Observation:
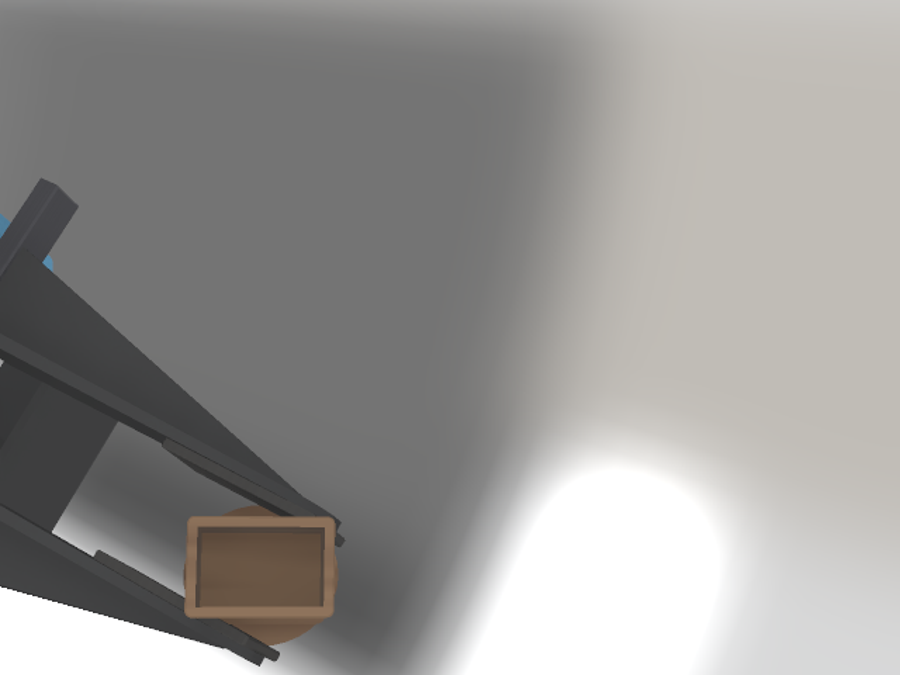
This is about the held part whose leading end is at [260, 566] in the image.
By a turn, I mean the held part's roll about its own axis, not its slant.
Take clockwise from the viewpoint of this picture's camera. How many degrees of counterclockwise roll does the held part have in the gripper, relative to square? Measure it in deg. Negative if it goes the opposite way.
29
